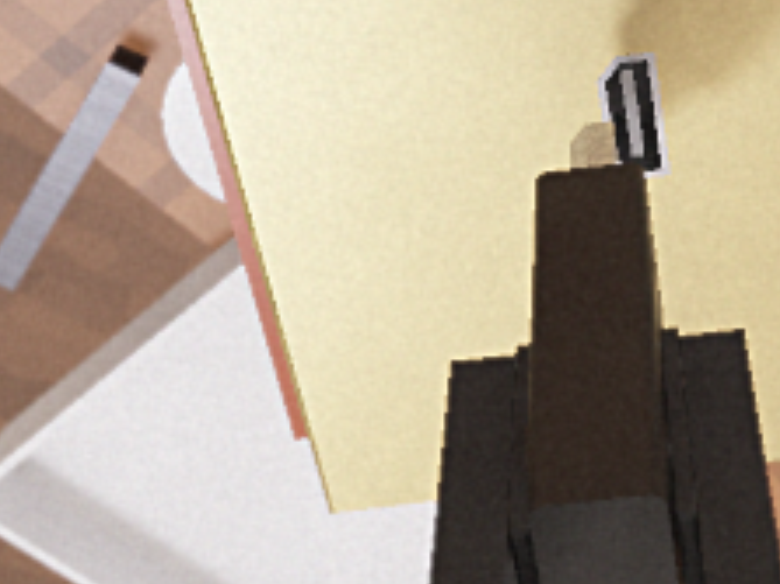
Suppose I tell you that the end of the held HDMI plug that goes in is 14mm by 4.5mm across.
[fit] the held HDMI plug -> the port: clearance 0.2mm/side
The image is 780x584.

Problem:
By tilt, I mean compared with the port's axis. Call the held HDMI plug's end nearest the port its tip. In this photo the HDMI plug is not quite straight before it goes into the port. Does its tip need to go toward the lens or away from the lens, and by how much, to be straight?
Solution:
Away from the lens, 2°
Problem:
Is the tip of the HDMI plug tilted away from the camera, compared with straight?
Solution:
No
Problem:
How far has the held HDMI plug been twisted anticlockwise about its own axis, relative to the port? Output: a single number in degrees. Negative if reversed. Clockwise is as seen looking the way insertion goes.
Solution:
-1
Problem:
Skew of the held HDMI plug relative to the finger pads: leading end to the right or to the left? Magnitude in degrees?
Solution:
0 degrees
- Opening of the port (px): (632, 118)
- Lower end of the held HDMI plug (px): (597, 177)
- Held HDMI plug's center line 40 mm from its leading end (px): (608, 534)
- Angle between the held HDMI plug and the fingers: 3 degrees
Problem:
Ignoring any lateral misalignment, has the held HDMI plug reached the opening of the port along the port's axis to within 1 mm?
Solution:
No
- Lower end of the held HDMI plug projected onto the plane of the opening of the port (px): (595, 116)
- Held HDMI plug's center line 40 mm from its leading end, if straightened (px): (610, 520)
